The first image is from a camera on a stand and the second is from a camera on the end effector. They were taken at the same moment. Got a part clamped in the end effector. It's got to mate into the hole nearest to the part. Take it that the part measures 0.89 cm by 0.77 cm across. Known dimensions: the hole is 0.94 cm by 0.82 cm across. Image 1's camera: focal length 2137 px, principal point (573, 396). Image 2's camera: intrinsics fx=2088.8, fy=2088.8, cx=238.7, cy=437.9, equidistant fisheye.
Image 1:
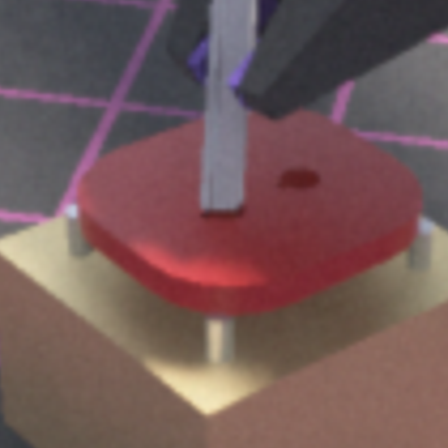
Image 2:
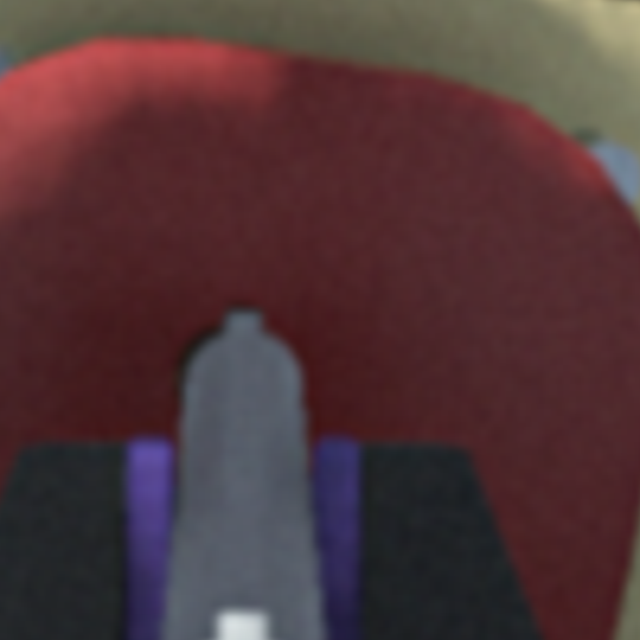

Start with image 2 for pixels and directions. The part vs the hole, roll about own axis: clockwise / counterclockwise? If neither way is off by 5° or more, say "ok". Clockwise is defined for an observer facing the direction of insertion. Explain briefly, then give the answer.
Across its leading end, its midline runs from (187, 385) to (299, 385)
Matched to the hole, that would run from (188, 377) to (298, 393)
So it's rolled about 9° counterclockwise
Final answer: Counterclockwise

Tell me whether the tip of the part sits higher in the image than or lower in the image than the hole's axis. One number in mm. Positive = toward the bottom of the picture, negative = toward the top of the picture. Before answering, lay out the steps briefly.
Leading end at (243, 385), hole at (233, 380)
Gap along the axis ≈ 1.9 mm
Pushed straight in, it lands at (242, 379)
Its miss has a component of 1.2 px toward the top of the picture
Scale that way ≈ 14.19 px/mm
Offset = 1.2 / 14.19 = 0.1 mm
Final answer: -0.1

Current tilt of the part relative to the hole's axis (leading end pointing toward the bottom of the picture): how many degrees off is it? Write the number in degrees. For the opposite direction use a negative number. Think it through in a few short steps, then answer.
Leading end at (243, 385)
30 mm back along its center line: (243, 541)
If it were straight, that would be at (257, 511)
The difference has a component of 30.0 px toward the bottom of the picture
At about 17.7 px/mm, that's 30.0 / 17.7 = 1.7 mm
Its rear end leans asin(1.7 / 30) = 3° that way, so its leading end points toward the top of the picture
Final answer: -3
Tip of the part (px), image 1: (222, 199)
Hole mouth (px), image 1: (225, 208)
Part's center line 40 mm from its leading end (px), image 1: (234, 13)
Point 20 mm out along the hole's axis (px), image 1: (225, 119)
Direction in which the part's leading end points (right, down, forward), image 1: [-0.15, 0.81, 0.57]
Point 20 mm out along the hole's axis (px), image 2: (239, 455)
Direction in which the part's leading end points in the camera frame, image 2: [0.00, -0.30, 0.95]
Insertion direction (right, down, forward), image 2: [-0.02, -0.25, 0.97]
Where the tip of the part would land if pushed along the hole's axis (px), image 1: (222, 207)
